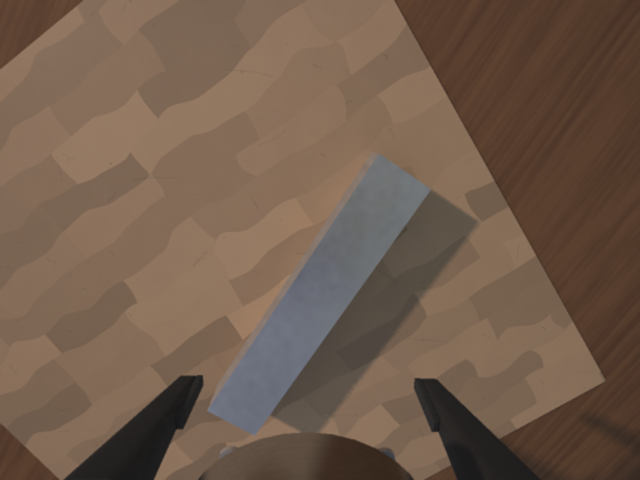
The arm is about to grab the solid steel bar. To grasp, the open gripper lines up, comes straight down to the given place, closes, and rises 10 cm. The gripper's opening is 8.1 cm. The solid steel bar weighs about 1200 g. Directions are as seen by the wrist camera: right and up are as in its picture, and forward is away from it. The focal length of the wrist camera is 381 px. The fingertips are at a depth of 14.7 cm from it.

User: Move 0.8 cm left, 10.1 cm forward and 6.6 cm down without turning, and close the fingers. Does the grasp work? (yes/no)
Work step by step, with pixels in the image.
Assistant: Open fingertips: (238, 424) and (363, 425)
Their height above the table: 0.9 cm
Way in: clear.
Between the pads: nothing. They close 0.4 cm to the side of it.
Answer: no

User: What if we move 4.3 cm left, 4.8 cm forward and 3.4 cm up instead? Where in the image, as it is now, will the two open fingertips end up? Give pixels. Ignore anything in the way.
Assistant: (148, 277) and (307, 280)

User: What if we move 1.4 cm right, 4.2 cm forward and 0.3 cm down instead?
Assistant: (257, 354) and (420, 356)

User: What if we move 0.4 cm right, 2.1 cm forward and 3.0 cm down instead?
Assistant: (228, 429) and (412, 431)

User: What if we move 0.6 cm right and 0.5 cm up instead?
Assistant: (220, 366) and (430, 369)

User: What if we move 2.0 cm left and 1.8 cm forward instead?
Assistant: (169, 364) and (357, 367)

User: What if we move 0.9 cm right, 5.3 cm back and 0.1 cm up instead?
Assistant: (176, 454) and (503, 457)

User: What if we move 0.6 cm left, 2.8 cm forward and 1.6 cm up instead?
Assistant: (209, 323) and (386, 326)

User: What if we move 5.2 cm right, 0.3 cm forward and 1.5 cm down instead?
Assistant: (337, 416) and (542, 419)
